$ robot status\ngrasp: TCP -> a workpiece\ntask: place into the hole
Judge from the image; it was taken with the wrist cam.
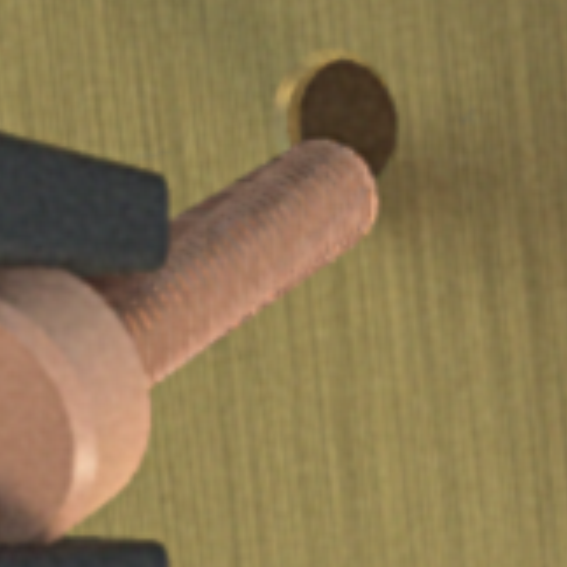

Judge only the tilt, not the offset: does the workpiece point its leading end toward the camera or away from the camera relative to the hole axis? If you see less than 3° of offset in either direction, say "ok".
away

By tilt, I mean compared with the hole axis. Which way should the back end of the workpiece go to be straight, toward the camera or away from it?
Away from the camera, by 7°.

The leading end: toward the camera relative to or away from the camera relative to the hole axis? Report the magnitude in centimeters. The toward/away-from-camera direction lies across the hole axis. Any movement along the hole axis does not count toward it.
0.09 cm toward

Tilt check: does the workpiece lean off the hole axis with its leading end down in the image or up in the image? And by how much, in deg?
11° up

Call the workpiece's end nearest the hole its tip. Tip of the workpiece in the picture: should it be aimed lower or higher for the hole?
lower
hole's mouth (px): (335, 125)
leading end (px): (327, 193)
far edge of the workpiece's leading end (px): (279, 202)
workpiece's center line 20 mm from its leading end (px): (189, 282)
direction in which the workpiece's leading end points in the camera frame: [0.41, -0.35, 0.84]
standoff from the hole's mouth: 0.37 cm
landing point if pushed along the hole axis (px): (356, 188)
